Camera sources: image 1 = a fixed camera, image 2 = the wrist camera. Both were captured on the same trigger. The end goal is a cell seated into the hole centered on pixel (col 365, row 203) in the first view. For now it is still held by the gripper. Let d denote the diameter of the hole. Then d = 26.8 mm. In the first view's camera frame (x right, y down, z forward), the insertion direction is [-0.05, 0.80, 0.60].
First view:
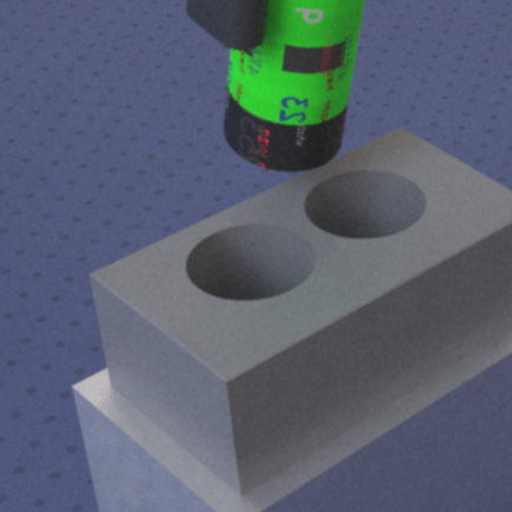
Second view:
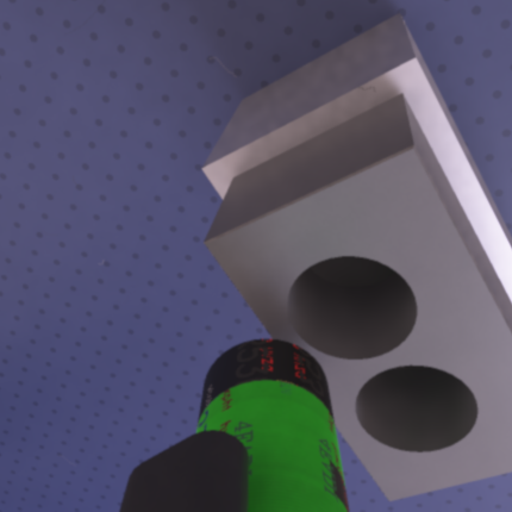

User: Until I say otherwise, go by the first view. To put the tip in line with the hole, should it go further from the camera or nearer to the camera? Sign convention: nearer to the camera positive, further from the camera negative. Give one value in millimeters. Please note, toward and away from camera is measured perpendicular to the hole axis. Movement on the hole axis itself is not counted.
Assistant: 15

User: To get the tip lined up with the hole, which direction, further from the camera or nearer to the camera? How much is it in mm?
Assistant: nearer, 15 mm

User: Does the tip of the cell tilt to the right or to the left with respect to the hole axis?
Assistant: left

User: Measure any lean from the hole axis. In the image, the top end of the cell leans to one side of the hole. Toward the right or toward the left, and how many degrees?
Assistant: Toward the right, 10°

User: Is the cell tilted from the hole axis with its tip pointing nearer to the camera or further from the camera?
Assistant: further

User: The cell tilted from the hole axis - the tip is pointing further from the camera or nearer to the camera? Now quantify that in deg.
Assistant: further, 8 deg

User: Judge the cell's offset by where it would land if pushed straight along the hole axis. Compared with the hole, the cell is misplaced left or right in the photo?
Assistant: Left
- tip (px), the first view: (283, 134)
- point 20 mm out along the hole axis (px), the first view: (361, 125)
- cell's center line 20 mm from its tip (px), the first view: (292, 62)
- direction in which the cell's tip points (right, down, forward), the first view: [-0.23, 0.71, 0.67]
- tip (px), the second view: (265, 391)
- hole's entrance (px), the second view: (351, 310)
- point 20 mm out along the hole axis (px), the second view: (349, 383)
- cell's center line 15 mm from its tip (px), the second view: (266, 445)
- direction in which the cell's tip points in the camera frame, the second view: [-0.01, -0.30, 0.96]
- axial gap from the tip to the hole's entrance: 10 mm
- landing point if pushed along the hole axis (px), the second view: (272, 358)
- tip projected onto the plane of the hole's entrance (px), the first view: (286, 171)

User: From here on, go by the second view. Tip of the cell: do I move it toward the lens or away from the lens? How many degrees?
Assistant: Toward the lens, 9°

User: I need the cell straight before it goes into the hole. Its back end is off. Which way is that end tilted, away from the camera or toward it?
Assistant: Toward the camera.

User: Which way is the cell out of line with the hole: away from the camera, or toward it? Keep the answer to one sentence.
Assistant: It is out of line away from the camera.

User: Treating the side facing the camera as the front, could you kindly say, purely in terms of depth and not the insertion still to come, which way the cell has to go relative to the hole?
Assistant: Toward the front

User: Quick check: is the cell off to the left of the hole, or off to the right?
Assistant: It's off to the left.

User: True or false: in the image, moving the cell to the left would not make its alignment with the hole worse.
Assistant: False
